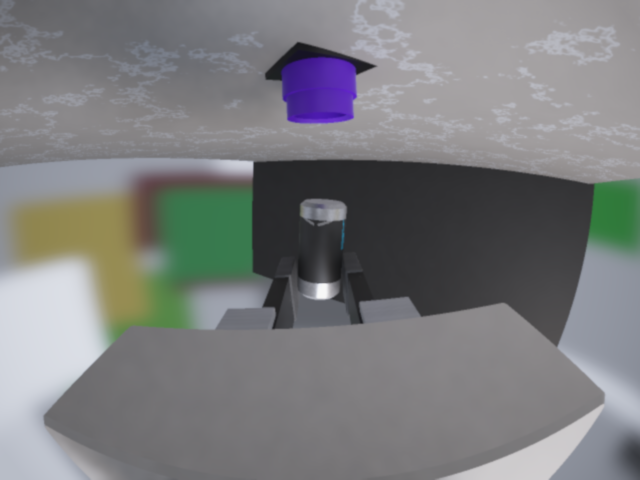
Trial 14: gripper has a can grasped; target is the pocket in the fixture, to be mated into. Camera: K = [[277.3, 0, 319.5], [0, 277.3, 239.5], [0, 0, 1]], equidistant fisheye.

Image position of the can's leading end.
[323, 201]

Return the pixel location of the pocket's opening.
[320, 118]

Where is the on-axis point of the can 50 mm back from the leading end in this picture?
[318, 290]

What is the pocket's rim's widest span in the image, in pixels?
54 px

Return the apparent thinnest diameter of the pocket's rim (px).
9 px

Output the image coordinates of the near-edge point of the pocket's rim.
[320, 113]

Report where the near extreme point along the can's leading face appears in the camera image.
[324, 204]

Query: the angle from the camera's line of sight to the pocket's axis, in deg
80 degrees

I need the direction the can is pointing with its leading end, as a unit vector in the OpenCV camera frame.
[0.06, -0.96, -0.26]

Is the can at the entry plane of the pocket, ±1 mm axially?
No

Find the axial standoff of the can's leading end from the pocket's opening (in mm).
42.9 mm

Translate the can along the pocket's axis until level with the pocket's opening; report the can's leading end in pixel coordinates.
[320, 118]
